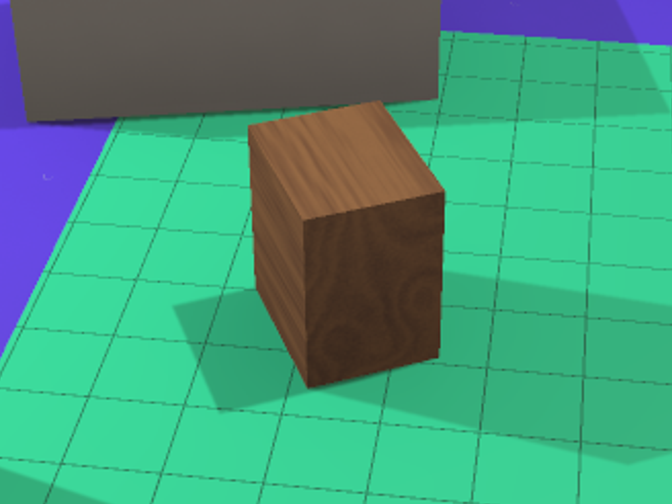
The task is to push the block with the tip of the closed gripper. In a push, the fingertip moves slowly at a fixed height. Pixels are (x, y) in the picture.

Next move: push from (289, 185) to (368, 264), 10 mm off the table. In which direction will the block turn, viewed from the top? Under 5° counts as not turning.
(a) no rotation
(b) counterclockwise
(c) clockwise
c
